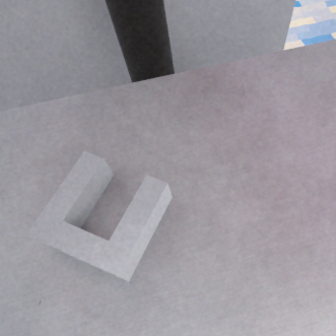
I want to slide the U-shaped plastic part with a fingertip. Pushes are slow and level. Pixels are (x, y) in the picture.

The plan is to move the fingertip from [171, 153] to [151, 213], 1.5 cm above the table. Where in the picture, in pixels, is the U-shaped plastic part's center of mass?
[101, 220]

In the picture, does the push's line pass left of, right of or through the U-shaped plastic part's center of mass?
Right of it

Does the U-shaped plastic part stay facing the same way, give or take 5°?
No
